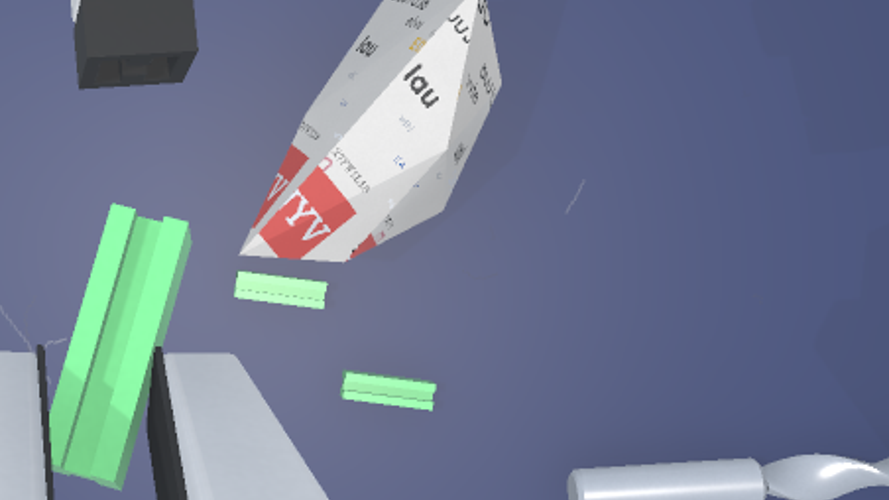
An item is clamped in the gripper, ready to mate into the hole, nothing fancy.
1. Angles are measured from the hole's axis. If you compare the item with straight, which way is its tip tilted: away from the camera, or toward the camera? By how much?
Away from the camera, 5 degrees
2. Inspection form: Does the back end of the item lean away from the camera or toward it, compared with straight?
The back end leans 5° toward the camera.
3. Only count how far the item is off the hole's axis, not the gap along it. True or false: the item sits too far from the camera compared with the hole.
False
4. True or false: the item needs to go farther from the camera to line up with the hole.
True
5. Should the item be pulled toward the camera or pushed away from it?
pushed
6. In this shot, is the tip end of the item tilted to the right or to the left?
It's tilted to the right.
